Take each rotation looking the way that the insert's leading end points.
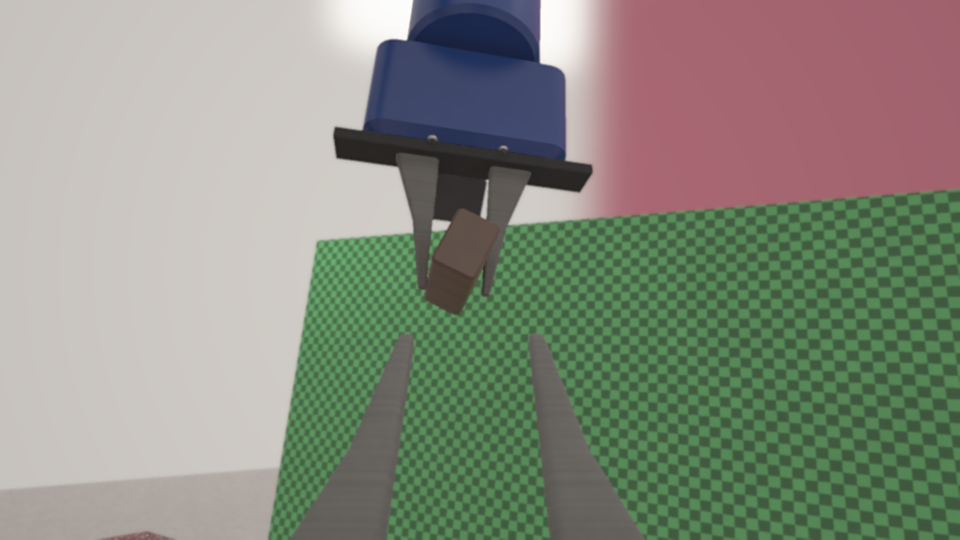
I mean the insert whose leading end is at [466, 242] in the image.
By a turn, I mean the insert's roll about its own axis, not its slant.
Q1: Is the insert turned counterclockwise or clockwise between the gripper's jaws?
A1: counterclockwise
